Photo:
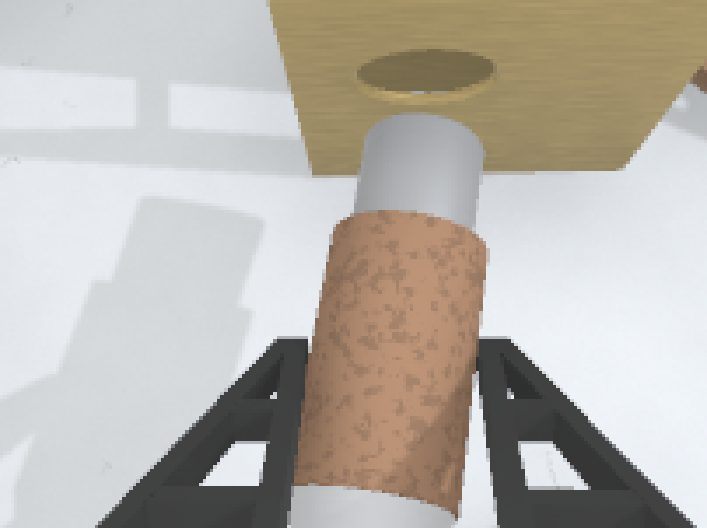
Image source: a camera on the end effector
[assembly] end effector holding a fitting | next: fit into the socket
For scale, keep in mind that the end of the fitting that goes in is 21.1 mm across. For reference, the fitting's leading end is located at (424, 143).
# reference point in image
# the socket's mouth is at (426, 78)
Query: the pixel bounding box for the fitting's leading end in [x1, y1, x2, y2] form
[368, 113, 481, 170]
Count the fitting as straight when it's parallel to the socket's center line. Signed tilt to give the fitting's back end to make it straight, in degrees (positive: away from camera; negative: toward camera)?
+11°
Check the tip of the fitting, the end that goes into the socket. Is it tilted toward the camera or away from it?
Away from it
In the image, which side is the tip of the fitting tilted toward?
Right
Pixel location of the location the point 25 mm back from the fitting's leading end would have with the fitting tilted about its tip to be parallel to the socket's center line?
(427, 282)
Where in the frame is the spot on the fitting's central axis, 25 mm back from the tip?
(405, 273)
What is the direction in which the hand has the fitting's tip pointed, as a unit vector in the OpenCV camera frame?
[0.16, -0.94, 0.31]
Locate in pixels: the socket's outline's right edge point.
(495, 75)
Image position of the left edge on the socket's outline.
(357, 81)
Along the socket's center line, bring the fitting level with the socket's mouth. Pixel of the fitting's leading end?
(423, 86)
